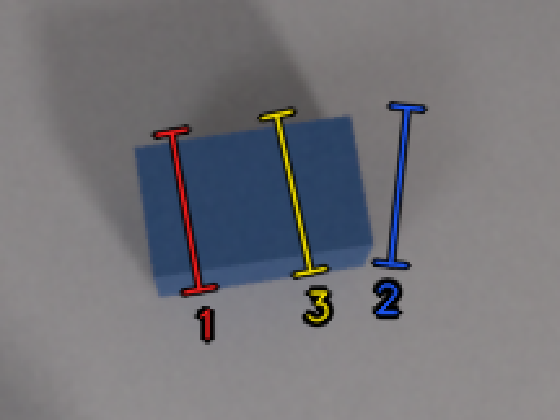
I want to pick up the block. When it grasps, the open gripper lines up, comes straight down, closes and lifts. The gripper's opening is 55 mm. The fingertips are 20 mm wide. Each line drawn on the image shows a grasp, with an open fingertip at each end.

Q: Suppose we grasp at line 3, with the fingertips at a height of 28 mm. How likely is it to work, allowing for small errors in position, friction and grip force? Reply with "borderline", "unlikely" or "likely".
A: likely
